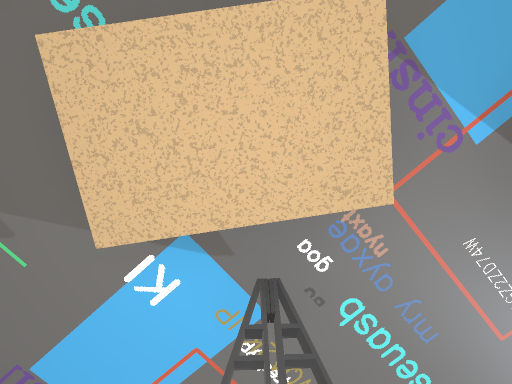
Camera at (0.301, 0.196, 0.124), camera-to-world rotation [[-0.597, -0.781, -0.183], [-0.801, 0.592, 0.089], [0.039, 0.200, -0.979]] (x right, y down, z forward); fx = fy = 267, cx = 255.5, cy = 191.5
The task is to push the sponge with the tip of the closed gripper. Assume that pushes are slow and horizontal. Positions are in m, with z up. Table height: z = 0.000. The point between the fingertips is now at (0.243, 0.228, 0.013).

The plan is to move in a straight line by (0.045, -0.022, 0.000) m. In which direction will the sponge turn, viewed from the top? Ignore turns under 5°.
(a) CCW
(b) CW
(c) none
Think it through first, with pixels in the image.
The push goes from (267, 283) to (246, 176).
In the image, it goes mostly up.
The center of mass is at (232, 128).
The push's line passes through the center of mass.
Pushing up, through the center of mass, slides it with almost no turn.
Answer: c

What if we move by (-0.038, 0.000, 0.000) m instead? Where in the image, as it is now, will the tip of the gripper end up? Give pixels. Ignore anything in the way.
(314, 341)
